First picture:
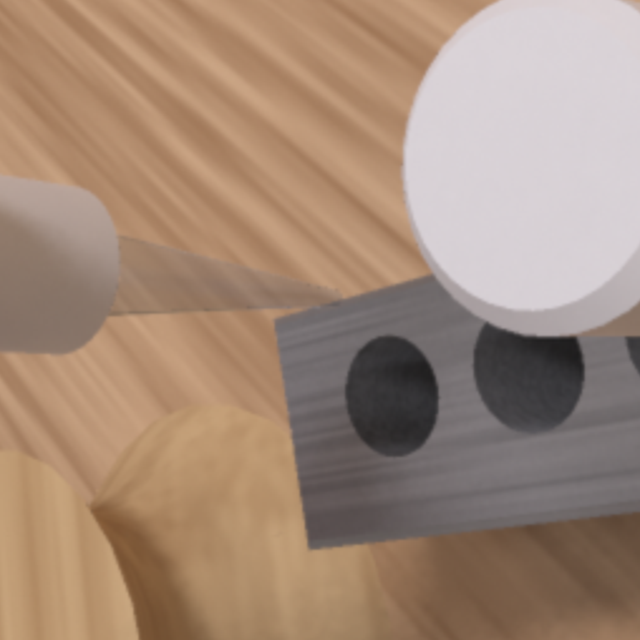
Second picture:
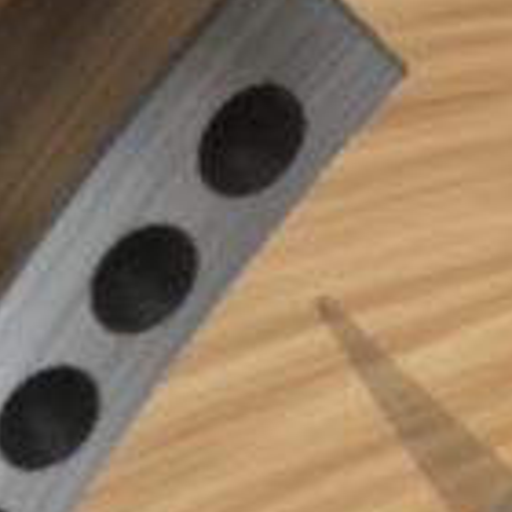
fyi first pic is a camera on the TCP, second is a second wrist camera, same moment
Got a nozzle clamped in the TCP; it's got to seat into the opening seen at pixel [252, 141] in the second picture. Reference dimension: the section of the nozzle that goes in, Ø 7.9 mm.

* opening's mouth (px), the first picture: (390, 395)
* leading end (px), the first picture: (336, 298)
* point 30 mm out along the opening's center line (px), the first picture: (185, 404)
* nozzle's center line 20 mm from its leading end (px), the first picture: (199, 283)
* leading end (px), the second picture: (320, 301)
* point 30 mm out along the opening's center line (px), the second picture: (402, 280)
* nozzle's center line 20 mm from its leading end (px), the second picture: (420, 422)
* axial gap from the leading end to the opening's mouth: 14.7 mm
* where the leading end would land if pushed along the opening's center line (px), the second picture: (255, 235)
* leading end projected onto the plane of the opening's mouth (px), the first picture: (429, 300)

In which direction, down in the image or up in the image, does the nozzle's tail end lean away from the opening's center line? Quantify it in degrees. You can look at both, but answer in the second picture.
4° down

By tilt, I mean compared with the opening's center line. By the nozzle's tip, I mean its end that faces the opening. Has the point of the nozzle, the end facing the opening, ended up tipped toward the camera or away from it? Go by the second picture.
Toward the camera

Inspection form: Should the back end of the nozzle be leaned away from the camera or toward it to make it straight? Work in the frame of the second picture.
The back end should be leaned 2° toward the camera.

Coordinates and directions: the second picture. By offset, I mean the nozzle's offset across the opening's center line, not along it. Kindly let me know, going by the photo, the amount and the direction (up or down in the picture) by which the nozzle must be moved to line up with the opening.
Up, 6.7 mm

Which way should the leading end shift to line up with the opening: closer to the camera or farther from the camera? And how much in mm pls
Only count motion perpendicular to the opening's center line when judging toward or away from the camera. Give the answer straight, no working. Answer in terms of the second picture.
9.7 mm closer

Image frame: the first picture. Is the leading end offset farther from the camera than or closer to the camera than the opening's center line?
closer

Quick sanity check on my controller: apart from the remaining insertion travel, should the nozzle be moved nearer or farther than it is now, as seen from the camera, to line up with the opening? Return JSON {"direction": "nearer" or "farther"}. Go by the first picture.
{"direction": "farther"}
